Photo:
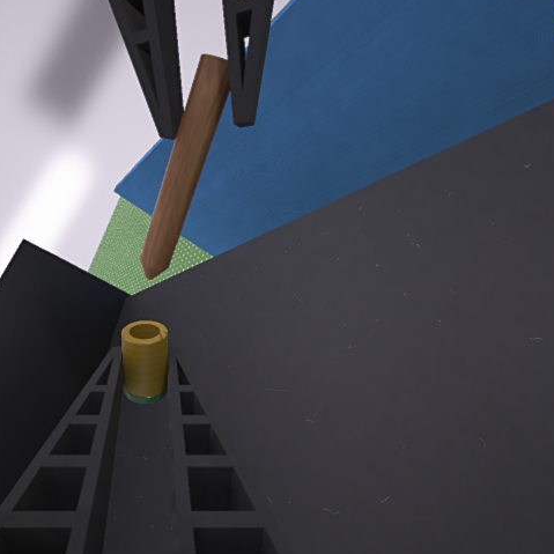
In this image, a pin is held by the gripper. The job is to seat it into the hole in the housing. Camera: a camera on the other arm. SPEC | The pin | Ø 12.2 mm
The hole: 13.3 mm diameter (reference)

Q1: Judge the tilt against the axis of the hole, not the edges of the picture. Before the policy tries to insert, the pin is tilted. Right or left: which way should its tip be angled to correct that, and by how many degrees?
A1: Right, 17 degrees
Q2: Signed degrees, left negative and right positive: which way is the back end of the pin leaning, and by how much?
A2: +17°
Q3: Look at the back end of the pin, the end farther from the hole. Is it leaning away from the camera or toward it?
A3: Toward it
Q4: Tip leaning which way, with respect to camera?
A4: Away from the camera.
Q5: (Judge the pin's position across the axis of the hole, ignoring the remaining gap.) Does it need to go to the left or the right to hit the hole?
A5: left
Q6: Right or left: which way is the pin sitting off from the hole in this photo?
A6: right
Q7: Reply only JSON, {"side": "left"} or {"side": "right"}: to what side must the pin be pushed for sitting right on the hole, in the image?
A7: {"side": "left"}
